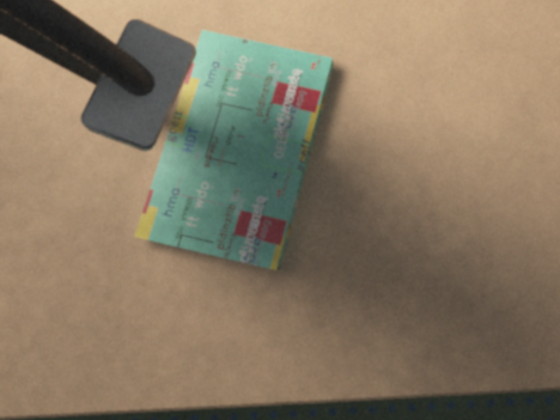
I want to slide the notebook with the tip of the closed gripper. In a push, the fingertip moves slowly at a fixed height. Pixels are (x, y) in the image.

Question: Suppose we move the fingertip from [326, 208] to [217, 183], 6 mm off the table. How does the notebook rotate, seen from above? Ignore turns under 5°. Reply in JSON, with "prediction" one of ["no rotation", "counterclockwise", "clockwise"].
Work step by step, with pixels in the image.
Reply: In the image, it goes mostly left.
The center of mass is at [239, 145].
The push's line passes below the center of mass.
Pushing left, below the center of mass, turns it clockwise.
Answer: {"prediction": "clockwise"}
